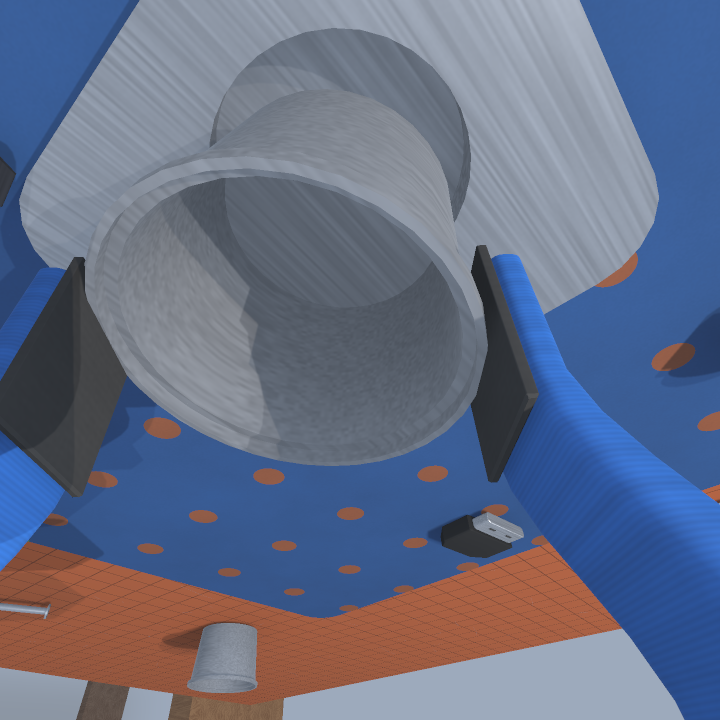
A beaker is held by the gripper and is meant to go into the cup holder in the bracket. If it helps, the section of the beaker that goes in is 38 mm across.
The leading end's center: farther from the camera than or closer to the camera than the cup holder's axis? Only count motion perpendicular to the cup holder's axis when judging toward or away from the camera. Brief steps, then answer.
Leading end at [333, 217], cup holder at [341, 183]
Gap along the axis ≈ 8.6 mm
Pushed straight in, it lands at [333, 193]
Its miss has a component of 10.2 px farther from the camera
Scale that way ≈ 5.45 px/mm
Offset = 10.2 / 5.45 = 1.9 mm
Answer: farther
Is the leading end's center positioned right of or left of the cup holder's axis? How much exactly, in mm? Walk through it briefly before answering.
Leading end at [333, 217], cup holder at [341, 183]
Gap along the axis ≈ 8.6 mm
Pushed straight in, it lands at [333, 193]
Its miss has a component of 7.4 px left
Scale that way ≈ 5.66 px/mm
Offset = 7.4 / 5.66 = 1.3 mm
Answer: 1.3 mm left
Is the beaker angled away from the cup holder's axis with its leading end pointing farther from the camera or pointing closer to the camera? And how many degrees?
0°
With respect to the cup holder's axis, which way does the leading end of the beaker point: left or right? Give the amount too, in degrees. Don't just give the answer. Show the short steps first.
Leading end at [333, 217]
30 mm back along its center line: [290, 338]
If it were straight, that would be at [332, 341]
The difference has a component of 41.9 px left
At about 8.32 px/mm, that's 41.9 / 8.32 = 5.0 mm
Its back end leans asin(5.0 / 30) = 10° that way, so its leading end points right
Answer: 10° right
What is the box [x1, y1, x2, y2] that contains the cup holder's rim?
[209, 28, 470, 287]
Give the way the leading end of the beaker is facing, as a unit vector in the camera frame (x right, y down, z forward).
[0.14, -0.70, 0.70]
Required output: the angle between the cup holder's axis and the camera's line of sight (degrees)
25
